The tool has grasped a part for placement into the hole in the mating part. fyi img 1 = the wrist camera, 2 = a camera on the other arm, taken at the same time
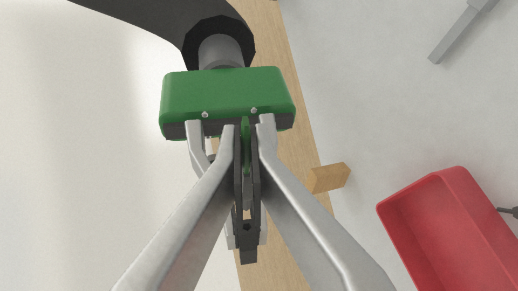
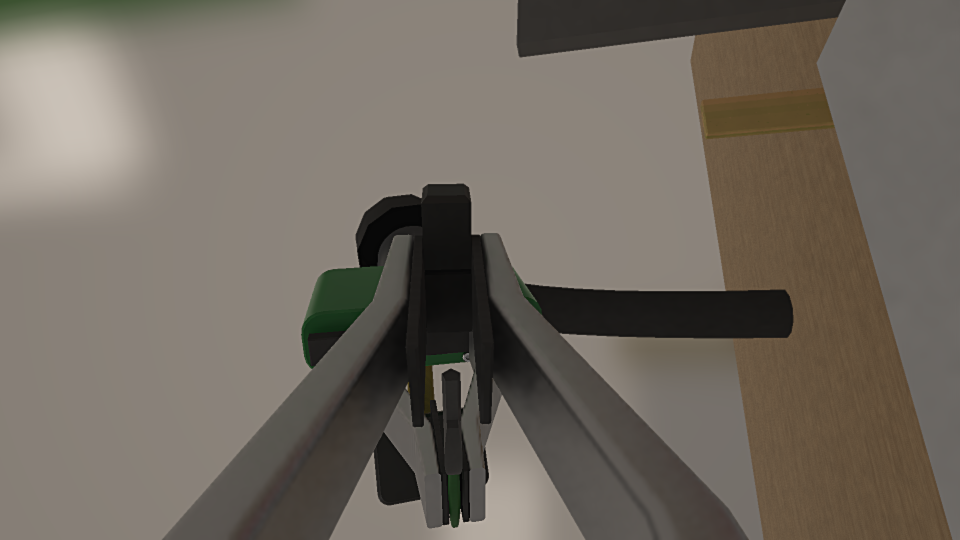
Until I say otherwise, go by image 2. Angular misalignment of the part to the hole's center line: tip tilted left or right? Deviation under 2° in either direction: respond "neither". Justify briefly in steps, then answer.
Tip at (451, 375)
50 mm back along its center line: (454, 508)
If it were straight, that would be at (455, 532)
The difference has a component of 0.0 px left
At about 3.81 px/mm, that's 0.0 / 3.81 = 0.0 mm
Its rear end leans asin(0.0 / 50) = 0° that way
Answer: neither
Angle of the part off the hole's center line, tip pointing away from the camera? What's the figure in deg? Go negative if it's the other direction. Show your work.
Tip at (451, 375)
50 mm back along its center line: (454, 508)
If it were straight, that would be at (455, 532)
The difference has a component of 22.4 px away from the camera
At about 3.29 px/mm, that's 22.4 / 3.29 = 6.8 mm
Its rear end leans asin(6.8 / 50) = 8° that way, so its tip points toward the camera
Answer: -8
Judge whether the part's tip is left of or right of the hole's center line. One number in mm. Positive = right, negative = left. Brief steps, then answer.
Tip at (451, 375), hole at (449, 321)
Gap along the axis ≈ 12.0 mm
Pushed straight in, it lands at (449, 328)
Its miss has a component of 0.3 px right
Scale that way ≈ 4.82 px/mm
Offset = 0.3 / 4.82 = 0.1 mm
Answer: 0.1
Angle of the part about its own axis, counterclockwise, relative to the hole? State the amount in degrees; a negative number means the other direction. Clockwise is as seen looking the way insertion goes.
0
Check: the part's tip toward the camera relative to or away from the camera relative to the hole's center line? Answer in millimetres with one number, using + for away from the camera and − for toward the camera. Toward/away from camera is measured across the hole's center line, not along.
-2.5
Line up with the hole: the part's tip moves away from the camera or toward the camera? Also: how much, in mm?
Away, 2.5 mm
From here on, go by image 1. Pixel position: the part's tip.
(245, 207)
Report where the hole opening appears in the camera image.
(246, 226)
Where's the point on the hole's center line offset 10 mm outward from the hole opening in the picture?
(246, 214)
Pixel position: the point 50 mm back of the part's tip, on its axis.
(245, 131)
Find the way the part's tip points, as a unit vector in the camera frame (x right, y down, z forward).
[-0.04, 0.68, 0.74]
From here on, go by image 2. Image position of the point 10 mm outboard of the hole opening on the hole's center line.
(450, 360)
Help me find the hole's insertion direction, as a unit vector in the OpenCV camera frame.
[0.01, -0.90, -0.44]
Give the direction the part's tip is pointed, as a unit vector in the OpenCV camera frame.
[0.02, -0.83, -0.56]
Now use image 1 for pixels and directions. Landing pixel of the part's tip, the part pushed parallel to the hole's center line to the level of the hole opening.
(246, 222)
